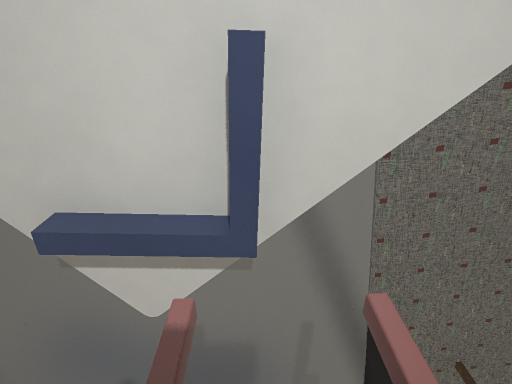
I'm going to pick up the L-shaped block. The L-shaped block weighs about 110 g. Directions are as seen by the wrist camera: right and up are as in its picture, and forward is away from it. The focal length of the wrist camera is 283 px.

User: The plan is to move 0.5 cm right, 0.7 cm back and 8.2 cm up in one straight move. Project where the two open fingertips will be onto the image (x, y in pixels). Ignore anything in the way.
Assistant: [203, 118] and [382, 114]

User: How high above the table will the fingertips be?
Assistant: 6.1 cm

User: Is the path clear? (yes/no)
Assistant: yes

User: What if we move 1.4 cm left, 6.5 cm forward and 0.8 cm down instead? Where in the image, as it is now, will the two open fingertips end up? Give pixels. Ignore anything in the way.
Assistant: [194, 281] and [305, 278]

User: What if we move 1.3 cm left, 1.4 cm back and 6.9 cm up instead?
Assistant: [154, 146] and [343, 142]

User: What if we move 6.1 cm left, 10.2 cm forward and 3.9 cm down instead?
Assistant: [146, 304] and [238, 302]

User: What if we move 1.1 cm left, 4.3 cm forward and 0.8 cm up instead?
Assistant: [192, 266] and [317, 262]

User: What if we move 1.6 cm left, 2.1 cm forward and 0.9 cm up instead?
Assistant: [174, 274] and [317, 270]

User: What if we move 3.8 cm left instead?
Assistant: [110, 308] and [278, 304]

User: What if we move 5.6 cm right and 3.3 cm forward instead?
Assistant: [310, 284] and [442, 280]

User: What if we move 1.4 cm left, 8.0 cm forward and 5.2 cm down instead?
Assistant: [200, 335] and [302, 332]
